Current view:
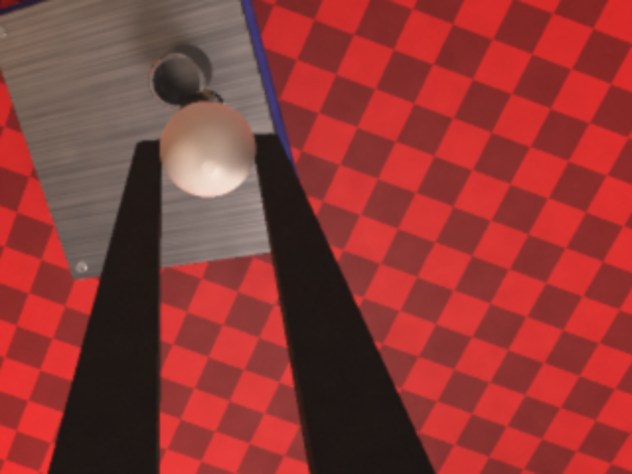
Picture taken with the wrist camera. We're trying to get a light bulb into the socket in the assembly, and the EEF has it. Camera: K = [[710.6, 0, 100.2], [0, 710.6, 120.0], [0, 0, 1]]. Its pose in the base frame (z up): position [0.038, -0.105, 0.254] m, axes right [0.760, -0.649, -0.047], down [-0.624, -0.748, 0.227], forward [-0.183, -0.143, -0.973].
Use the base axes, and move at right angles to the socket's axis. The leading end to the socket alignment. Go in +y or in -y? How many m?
+y, 0.0103 m
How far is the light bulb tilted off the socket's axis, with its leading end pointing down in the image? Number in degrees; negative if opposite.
-1
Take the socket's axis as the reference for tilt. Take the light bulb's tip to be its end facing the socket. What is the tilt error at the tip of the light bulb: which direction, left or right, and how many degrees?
Left, 12°
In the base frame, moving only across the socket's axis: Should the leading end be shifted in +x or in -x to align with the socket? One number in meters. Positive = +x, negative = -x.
-0.0057
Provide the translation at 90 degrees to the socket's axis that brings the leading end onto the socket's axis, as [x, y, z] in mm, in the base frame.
[-5.7, 10.3, -2.6]
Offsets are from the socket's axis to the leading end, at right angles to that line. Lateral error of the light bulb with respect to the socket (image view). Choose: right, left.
Right
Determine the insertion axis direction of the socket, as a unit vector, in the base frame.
[0.25, -0.11, -0.96]
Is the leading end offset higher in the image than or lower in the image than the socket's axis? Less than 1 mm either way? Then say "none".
Lower
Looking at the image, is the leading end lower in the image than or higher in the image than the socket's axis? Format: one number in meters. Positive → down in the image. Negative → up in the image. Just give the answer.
0.0038
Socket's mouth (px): [175, 82]
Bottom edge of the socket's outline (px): [175, 105]
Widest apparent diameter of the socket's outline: 48 px
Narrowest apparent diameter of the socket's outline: 46 px
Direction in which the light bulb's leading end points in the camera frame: [0.10, -0.33, 0.94]
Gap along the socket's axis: 0.0155 m
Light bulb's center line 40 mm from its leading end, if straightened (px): [173, 160]
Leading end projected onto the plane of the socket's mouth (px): [212, 97]
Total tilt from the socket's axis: 12°
